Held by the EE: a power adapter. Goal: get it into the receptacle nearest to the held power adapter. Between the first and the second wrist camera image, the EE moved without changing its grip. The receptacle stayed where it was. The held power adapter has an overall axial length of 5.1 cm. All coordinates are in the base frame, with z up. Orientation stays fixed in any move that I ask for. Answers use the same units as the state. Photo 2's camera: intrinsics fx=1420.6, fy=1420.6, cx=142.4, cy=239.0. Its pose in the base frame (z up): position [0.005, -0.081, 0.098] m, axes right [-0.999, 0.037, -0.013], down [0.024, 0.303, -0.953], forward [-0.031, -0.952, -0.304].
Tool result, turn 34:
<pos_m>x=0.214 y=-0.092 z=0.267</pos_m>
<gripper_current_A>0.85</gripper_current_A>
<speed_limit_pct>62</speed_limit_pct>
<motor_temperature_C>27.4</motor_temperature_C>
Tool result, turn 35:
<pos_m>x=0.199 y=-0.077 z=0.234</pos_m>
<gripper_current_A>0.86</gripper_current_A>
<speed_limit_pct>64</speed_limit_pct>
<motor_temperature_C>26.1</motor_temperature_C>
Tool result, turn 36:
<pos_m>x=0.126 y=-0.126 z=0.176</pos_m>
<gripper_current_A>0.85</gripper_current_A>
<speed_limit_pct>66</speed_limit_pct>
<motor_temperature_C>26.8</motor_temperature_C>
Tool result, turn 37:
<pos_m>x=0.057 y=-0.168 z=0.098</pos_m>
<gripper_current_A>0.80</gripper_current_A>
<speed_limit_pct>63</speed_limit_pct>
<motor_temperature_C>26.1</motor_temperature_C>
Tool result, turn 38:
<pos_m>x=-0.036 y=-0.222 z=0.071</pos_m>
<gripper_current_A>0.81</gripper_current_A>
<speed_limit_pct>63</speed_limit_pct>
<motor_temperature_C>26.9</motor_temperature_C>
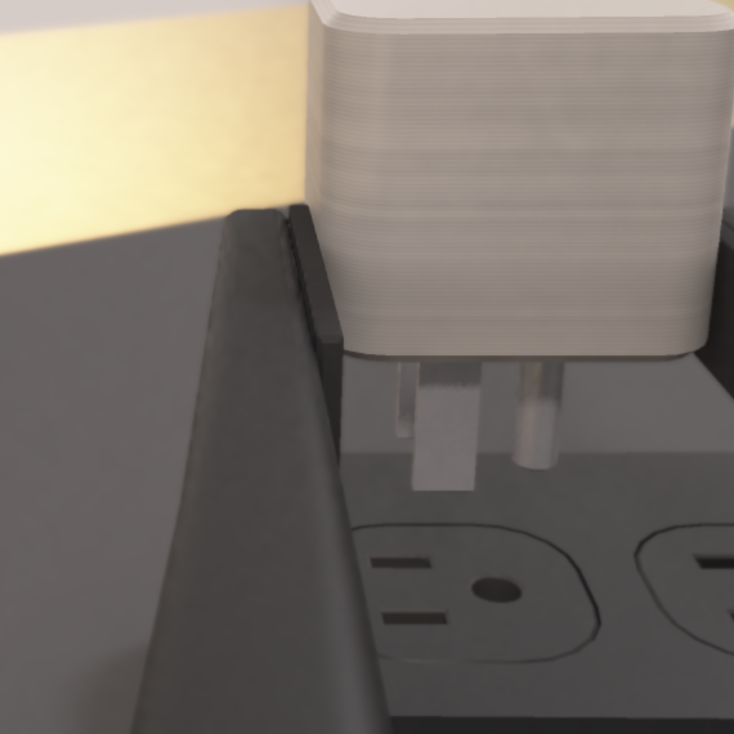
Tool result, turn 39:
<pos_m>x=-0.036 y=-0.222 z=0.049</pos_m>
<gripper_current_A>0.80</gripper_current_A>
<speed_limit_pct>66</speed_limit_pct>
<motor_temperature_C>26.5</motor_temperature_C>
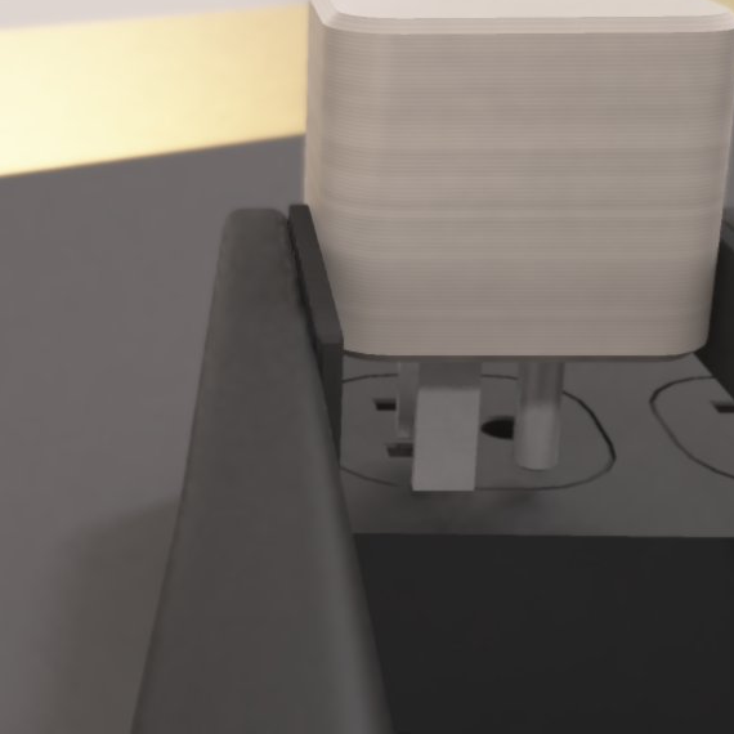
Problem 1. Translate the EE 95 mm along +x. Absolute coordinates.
x=0.059 y=-0.222 z=0.049

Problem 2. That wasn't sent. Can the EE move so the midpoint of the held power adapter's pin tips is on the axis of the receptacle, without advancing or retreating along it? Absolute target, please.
x=-0.037 y=-0.236 z=0.049

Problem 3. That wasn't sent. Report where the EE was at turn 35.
x=0.199 y=-0.077 z=0.234

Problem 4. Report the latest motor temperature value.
26.5 C
